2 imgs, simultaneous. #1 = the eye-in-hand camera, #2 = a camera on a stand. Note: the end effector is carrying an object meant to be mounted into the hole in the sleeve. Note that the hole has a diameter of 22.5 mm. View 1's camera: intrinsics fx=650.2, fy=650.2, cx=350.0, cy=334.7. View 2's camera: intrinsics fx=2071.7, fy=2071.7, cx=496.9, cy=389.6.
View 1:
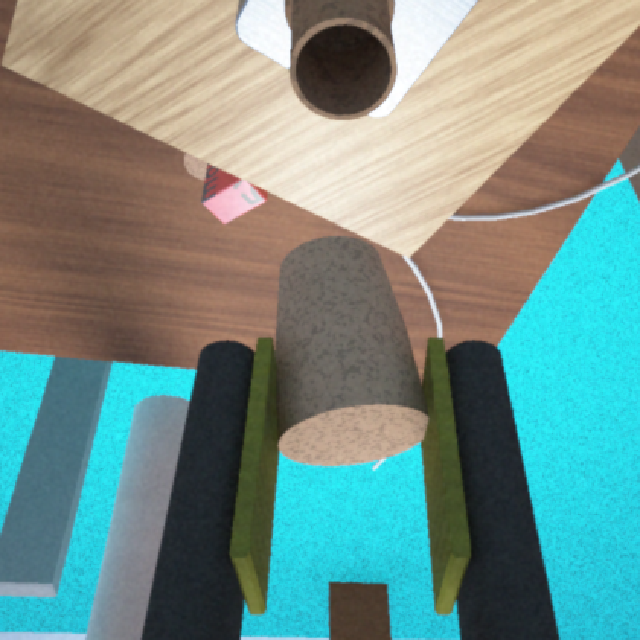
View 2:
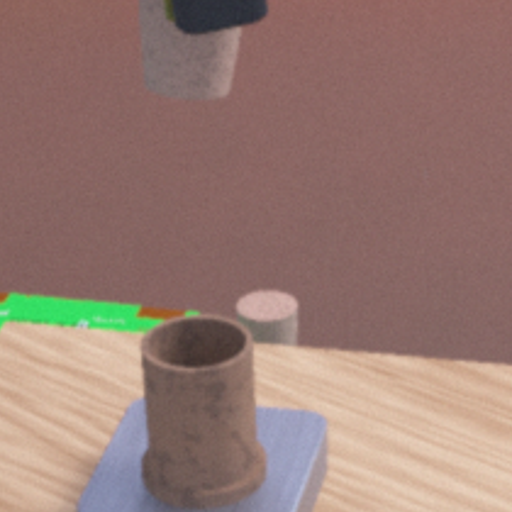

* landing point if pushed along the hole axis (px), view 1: (325, 73)
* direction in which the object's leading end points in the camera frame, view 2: [-0.11, 0.91, 0.39]
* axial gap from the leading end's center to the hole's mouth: 64.2 mm
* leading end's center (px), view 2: (187, 88)
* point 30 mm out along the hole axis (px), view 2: (189, 224)
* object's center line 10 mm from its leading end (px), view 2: (189, 41)
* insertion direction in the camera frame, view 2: [-0.02, 0.85, 0.53]
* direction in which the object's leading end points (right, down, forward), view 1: [-0.13, -0.85, 0.51]
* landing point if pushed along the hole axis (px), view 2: (203, 350)
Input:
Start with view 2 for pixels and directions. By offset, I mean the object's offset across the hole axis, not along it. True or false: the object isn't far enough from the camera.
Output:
True
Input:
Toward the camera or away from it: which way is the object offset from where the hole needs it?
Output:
Toward
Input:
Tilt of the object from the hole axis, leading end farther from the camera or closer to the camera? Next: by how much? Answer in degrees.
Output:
closer, 8°
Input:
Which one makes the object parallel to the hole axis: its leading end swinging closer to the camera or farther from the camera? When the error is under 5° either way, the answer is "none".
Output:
farther
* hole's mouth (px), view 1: (343, 72)
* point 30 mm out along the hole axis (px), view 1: (348, 149)
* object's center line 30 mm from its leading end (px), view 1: (354, 430)
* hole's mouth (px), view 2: (196, 342)
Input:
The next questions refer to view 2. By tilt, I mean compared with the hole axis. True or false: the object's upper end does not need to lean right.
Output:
true
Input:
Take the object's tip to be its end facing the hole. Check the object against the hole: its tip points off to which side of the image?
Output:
Left
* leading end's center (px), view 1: (330, 268)
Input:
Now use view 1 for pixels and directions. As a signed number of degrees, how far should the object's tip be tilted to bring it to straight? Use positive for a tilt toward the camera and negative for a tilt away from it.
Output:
-8°
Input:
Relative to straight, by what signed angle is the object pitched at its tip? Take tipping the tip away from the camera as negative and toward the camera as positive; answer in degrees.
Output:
+8°
